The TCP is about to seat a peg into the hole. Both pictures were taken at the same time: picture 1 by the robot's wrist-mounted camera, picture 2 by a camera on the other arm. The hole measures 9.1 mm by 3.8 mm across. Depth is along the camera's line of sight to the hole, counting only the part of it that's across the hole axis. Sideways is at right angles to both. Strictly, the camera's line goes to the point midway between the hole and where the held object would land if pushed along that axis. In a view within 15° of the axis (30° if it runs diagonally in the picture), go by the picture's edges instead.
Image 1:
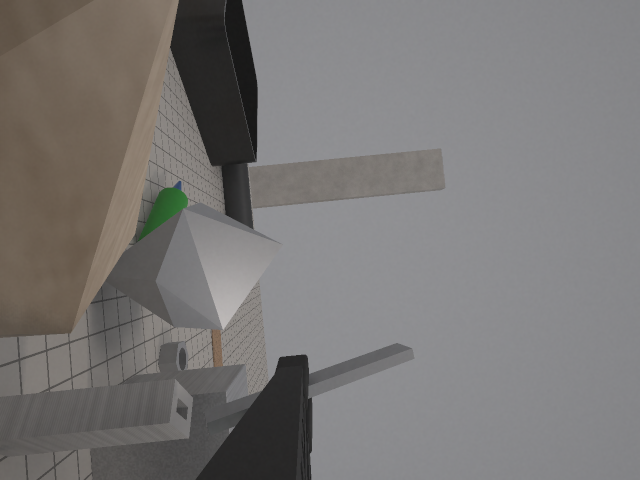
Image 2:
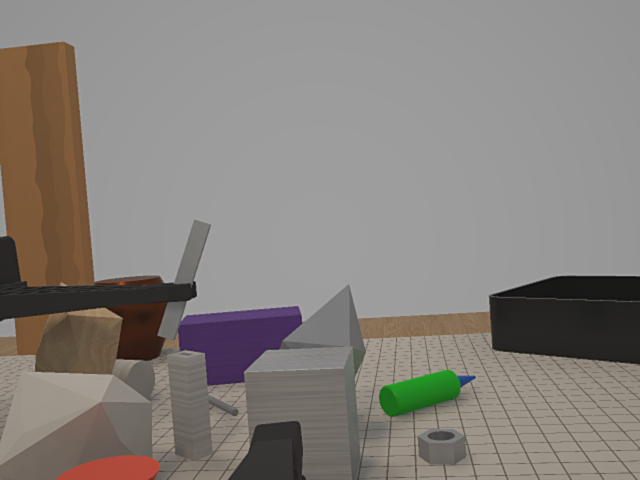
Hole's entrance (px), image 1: [182, 409]
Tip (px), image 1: [206, 423]
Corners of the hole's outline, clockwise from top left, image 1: [177, 397], [187, 407], [186, 420], [176, 411]
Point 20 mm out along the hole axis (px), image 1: [252, 402]
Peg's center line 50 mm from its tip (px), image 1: [371, 362]
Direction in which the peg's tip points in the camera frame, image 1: [-0.91, 0.21, -0.36]
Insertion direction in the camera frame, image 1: [-1.00, 0.10, -0.01]
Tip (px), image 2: [166, 337]
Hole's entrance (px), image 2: [185, 354]
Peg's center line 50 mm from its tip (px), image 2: [195, 244]
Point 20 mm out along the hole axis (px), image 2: [182, 315]
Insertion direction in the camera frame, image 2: [0.07, 1.00, 0.04]
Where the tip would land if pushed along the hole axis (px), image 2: [167, 355]
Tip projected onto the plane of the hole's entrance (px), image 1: [171, 426]
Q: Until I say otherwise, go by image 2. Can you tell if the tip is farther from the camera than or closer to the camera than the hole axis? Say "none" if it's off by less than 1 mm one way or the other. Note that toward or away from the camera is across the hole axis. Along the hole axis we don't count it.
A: Farther
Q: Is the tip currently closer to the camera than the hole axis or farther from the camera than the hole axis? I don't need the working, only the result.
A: Farther
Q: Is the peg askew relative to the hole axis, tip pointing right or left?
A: Left
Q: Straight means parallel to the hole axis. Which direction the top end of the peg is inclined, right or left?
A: It is inclined to the right.
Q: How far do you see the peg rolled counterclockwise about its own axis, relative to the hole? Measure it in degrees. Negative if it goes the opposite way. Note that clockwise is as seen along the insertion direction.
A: 38.9
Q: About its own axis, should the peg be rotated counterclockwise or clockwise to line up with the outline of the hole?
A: Clockwise
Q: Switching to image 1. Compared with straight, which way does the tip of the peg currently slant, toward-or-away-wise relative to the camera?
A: Toward the camera
